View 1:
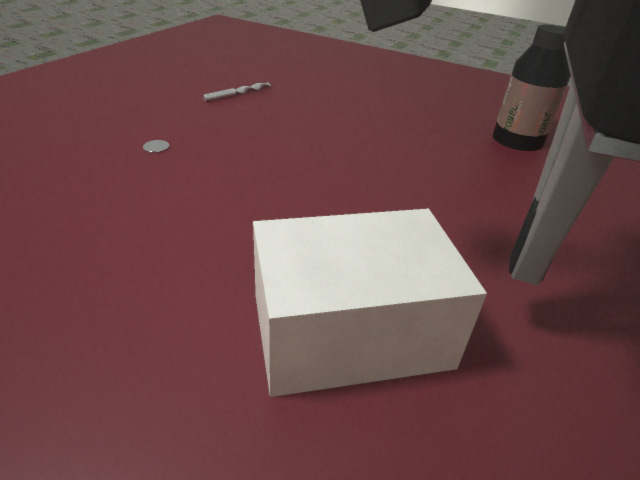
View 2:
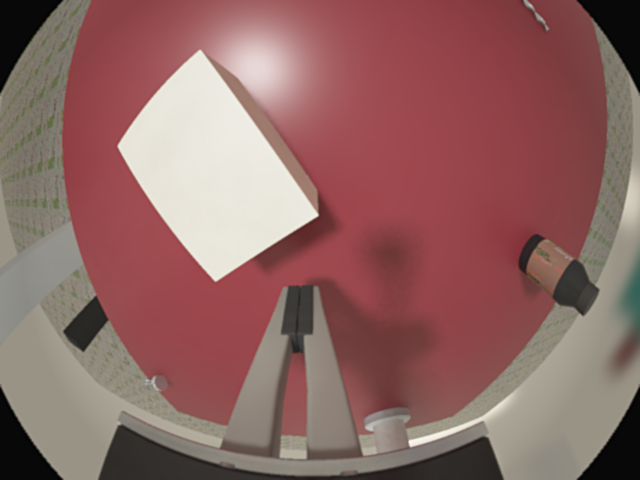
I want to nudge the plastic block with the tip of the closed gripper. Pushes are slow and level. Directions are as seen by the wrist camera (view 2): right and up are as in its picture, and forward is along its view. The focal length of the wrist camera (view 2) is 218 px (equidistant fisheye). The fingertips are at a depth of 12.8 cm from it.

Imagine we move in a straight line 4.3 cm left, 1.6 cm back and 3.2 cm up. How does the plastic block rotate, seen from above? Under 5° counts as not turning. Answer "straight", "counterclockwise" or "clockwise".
clockwise

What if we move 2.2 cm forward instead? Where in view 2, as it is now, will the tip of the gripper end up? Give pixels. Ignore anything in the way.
[304, 287]

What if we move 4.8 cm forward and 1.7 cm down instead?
[306, 301]
